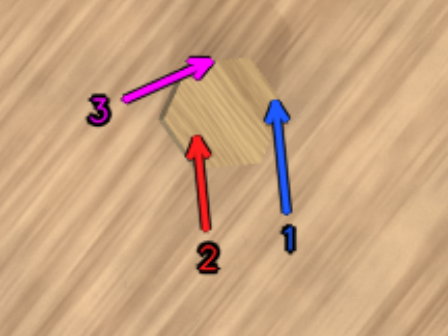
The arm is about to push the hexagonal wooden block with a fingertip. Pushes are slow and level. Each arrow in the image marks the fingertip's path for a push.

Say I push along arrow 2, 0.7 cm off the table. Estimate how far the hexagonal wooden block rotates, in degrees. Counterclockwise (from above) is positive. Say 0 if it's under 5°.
-36
